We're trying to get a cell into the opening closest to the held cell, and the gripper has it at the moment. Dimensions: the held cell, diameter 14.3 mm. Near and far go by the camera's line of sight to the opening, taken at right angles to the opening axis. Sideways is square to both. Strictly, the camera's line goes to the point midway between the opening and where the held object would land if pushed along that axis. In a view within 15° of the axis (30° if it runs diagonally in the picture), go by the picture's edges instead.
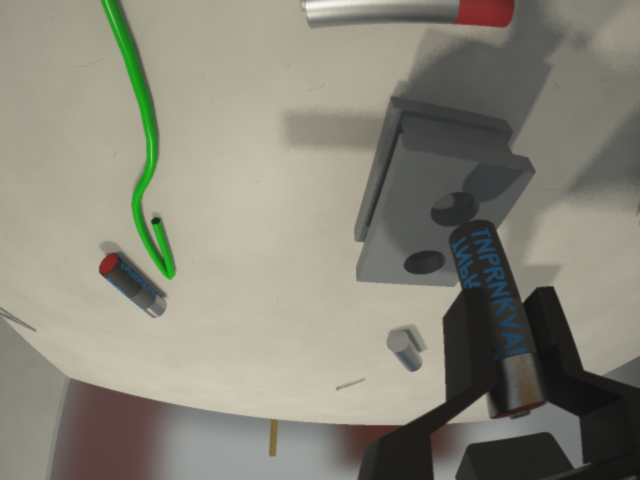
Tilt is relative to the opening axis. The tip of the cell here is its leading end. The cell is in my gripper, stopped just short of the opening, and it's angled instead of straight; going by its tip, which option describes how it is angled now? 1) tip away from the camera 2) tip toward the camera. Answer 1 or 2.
2

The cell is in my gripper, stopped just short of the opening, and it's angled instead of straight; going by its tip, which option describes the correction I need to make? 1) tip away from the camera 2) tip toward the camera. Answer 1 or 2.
1

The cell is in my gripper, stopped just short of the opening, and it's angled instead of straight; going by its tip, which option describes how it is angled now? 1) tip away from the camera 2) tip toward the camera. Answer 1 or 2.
2

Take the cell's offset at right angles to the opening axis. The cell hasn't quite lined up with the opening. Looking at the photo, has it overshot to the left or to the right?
It has overshot to the right.

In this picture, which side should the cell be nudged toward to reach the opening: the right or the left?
It should be nudged toward the left.

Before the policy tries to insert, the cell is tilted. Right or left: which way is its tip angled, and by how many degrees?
Left, 2 degrees

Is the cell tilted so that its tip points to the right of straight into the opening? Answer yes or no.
no

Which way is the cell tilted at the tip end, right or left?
Left
